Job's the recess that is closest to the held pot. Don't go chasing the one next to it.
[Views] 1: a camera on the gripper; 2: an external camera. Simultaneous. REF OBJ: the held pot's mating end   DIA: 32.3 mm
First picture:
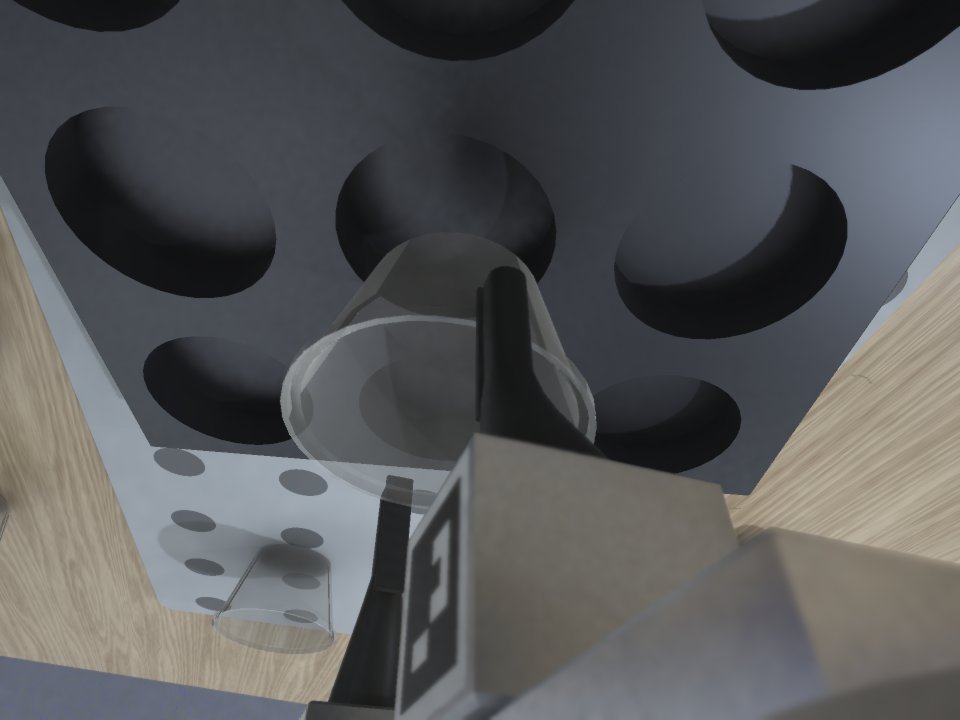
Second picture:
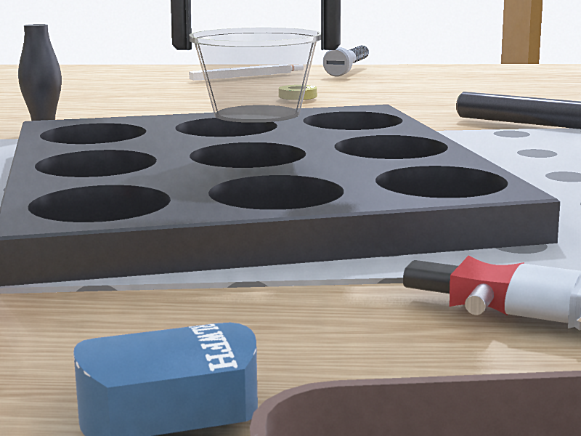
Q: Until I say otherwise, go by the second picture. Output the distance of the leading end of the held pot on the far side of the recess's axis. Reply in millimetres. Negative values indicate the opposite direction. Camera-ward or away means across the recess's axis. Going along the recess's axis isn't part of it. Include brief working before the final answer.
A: The second picture: leading end at (257, 114), recess at (247, 154)
The first picture: leading end at (454, 303), recess at (445, 237)
Let g be the gap along the axis, d the offset away from the second picture's camera, and s the offset to the right in the second picture
s ≈ 3.8 mm
In the second picture it looks 15.0 mm out along the axis: 0.98 g + 0.22 d = 15.0
In the first picture it looks 3.8 mm across the axis (right is positive): 1.0 d - 0.05 s = 3.8
Solving: g = 14.4 mm, d = 4.0 mm
Final answer: 4.0
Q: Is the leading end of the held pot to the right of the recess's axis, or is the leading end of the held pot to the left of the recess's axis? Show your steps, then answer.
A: Leading end at (257, 114), recess at (247, 154)
Gap along the axis ≈ 14.5 mm
Pushed straight in, it lands at (257, 151)
Its miss has a component of 10.1 px to the right
Scale that way ≈ 2.63 px/mm
Offset = 10.1 / 2.63 = 3.8 mm
Final answer: right
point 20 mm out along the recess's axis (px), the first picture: (434, 303)
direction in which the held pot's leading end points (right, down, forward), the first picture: [0.06, -0.72, 0.69]
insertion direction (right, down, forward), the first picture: [0.06, -0.72, 0.69]
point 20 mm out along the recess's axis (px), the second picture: (246, 101)
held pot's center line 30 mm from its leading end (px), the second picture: (255, 34)
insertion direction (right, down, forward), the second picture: [0.01, 0.96, 0.28]
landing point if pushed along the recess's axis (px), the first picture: (461, 256)
